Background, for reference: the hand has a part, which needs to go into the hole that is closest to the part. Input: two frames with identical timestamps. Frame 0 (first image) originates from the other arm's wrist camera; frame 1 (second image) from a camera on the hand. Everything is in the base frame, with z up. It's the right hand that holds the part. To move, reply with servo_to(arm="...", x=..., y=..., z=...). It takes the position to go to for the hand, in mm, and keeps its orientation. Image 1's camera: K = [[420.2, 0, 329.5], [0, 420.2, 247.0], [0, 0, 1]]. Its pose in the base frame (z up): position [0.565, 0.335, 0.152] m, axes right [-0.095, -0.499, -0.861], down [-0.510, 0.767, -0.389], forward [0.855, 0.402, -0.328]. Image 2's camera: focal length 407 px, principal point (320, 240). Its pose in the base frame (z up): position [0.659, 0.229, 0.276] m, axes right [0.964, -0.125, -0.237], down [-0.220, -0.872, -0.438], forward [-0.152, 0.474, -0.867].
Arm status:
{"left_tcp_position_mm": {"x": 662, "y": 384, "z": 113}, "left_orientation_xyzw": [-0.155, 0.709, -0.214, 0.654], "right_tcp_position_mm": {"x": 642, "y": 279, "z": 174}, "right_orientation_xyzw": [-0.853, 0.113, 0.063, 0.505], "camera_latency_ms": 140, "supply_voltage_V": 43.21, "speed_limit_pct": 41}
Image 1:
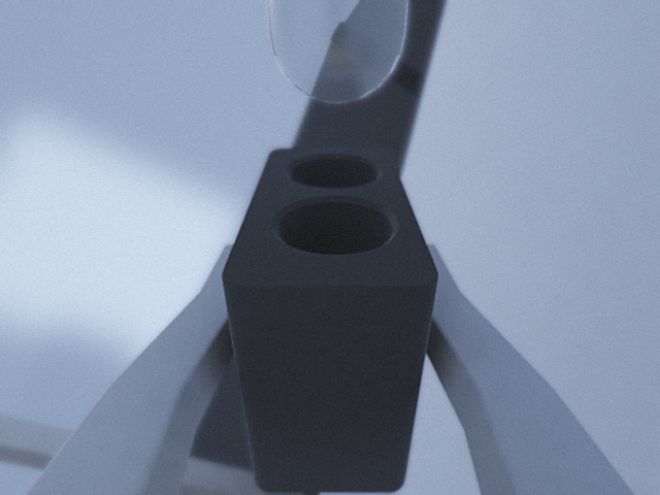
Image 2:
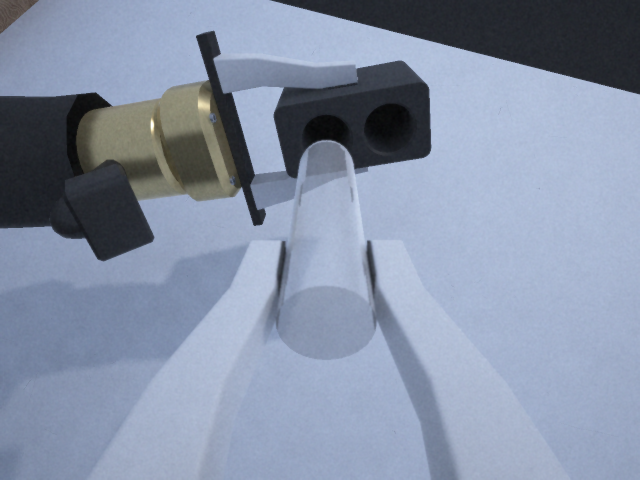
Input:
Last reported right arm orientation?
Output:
[-0.853, 0.113, 0.063, 0.505]
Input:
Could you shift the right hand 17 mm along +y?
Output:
servo_to(arm="right", x=642, y=296, z=174)
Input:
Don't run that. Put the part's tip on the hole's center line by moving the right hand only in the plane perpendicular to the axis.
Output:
servo_to(arm="right", x=642, y=279, z=174)
